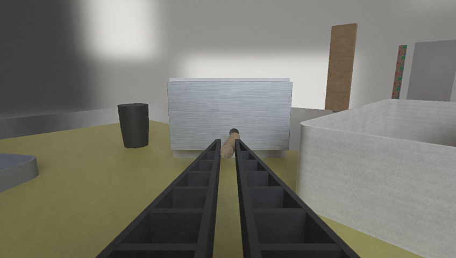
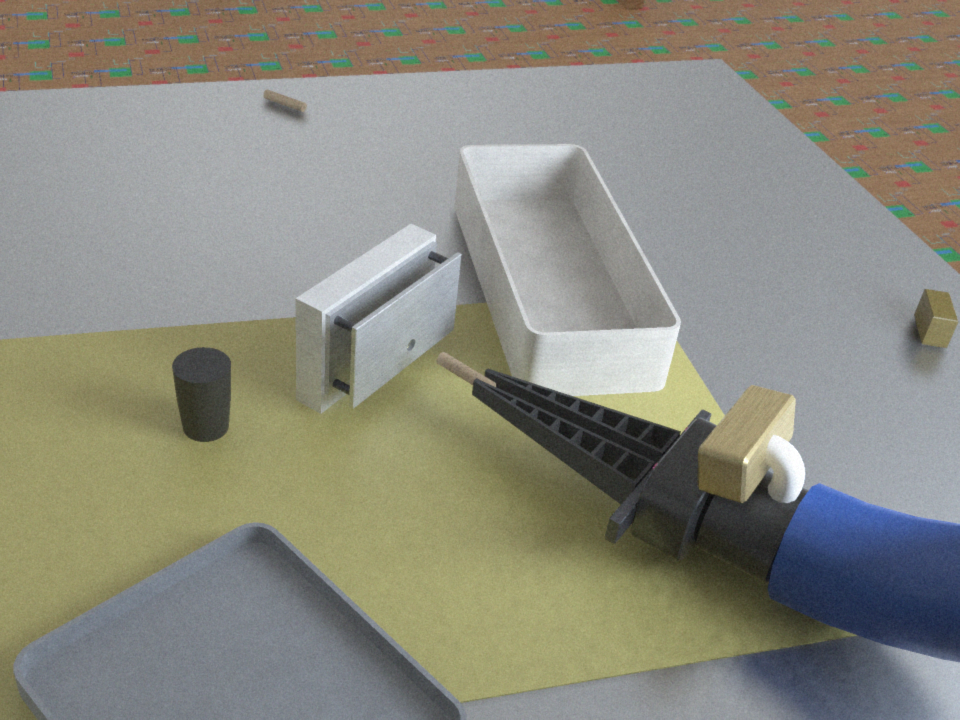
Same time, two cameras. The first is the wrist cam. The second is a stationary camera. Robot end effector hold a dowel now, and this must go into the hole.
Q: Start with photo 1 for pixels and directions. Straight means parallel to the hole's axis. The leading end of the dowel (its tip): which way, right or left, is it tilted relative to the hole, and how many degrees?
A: Right, 8.3°
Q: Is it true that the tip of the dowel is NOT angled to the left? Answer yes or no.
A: yes
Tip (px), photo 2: [441, 358]
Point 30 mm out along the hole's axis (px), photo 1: [235, 143]
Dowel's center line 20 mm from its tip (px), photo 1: [231, 144]
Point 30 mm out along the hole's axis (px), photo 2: [455, 367]
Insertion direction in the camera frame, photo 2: [-0.82, -0.41, 0.39]
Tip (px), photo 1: [234, 137]
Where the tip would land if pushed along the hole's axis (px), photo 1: [234, 131]
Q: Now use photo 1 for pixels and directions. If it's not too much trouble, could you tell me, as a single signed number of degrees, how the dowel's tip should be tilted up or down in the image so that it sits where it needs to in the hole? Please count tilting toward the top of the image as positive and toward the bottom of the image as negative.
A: +2.1°
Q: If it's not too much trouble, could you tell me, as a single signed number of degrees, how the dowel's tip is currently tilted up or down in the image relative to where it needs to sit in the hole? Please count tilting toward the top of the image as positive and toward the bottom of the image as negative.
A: -2.1°
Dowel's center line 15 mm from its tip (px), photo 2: [461, 370]
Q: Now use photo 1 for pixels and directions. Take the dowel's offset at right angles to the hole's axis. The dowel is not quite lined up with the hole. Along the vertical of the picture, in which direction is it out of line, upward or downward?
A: Upward
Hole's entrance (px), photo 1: [234, 133]
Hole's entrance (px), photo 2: [411, 345]
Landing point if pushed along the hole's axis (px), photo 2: [411, 342]
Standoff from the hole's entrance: 20.5 mm
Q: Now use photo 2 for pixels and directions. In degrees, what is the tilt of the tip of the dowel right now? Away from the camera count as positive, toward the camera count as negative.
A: +7.5°
